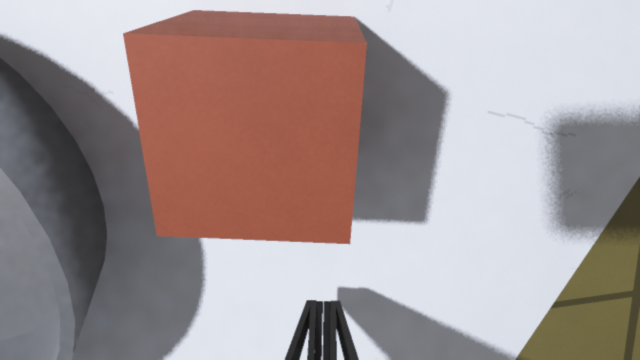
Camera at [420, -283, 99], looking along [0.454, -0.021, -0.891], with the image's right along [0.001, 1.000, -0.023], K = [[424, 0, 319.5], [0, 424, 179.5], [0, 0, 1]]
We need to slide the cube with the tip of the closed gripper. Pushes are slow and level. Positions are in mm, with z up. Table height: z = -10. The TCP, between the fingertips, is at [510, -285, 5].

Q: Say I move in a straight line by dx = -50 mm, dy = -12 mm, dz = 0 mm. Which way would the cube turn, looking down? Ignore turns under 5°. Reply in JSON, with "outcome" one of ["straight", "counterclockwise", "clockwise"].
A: {"outcome": "straight"}

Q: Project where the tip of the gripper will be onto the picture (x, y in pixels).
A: [275, 152]

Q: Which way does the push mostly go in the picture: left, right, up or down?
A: up

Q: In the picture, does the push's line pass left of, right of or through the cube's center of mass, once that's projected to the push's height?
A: Through it

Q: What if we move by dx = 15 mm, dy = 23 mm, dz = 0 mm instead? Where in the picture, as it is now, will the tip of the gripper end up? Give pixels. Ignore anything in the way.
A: [398, 345]

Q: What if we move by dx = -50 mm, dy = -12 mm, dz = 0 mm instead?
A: [275, 149]
